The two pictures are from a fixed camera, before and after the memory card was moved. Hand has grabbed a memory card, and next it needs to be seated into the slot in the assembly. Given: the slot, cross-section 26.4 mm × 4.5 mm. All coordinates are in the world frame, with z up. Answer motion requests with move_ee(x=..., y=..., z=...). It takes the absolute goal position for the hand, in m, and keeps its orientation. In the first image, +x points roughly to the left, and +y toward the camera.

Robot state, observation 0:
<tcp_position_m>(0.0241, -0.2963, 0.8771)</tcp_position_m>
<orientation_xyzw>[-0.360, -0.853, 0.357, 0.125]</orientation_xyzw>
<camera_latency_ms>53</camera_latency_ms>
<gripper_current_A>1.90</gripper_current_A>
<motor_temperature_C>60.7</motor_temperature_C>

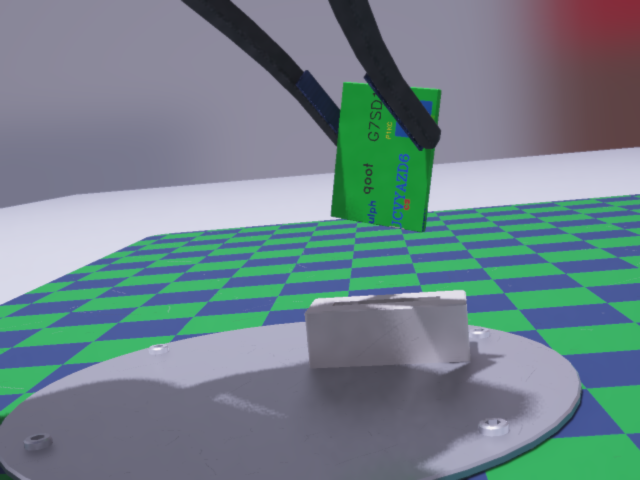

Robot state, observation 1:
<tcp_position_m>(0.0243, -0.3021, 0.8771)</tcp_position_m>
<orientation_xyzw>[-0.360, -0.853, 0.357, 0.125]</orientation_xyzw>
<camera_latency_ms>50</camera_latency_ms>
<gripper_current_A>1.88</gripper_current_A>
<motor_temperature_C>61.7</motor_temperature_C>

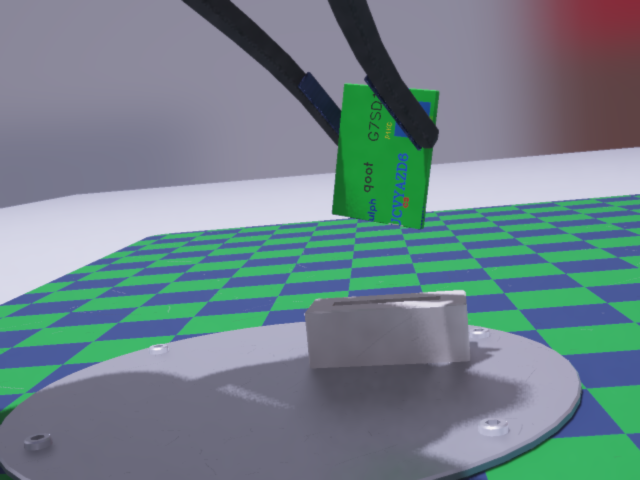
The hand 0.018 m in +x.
move_ee(x=0.0423, y=-0.3021, z=0.8771)
